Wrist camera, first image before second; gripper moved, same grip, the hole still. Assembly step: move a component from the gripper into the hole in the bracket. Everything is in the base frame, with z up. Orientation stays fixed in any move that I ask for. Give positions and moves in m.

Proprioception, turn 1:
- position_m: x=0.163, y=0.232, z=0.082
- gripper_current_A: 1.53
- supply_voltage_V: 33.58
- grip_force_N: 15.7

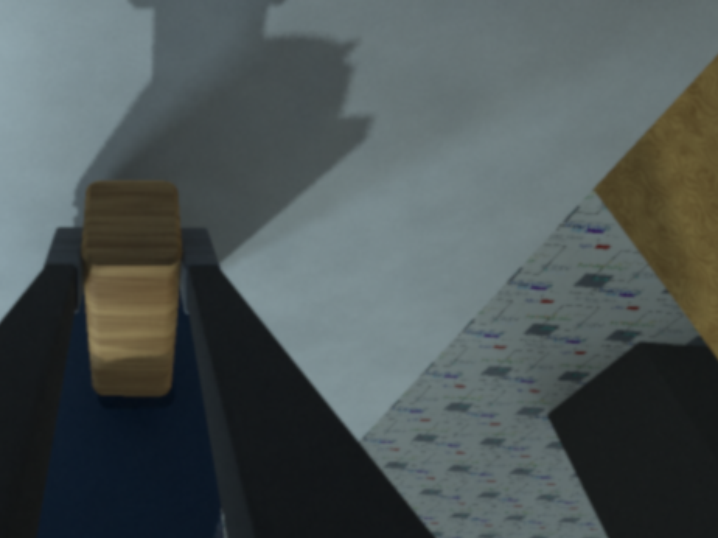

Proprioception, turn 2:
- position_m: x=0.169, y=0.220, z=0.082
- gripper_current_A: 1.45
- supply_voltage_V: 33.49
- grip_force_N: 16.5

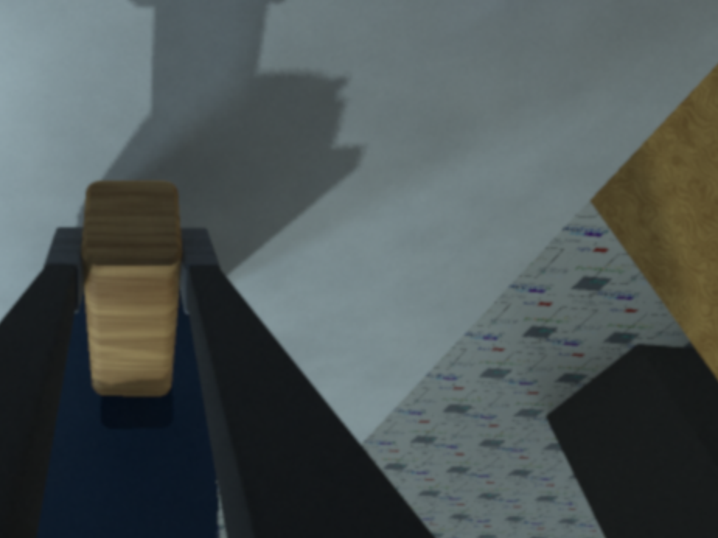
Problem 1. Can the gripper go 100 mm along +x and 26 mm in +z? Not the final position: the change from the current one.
x=0.100, y=0.000, z=0.026
